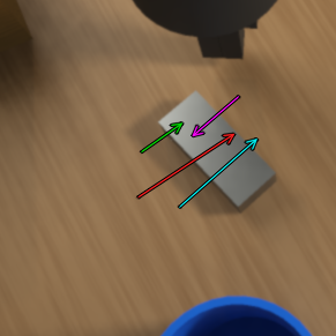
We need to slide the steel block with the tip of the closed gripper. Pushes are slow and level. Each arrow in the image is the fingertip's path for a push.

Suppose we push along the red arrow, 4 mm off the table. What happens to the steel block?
It slides, and turns clockwise by about 45° (seen from above).
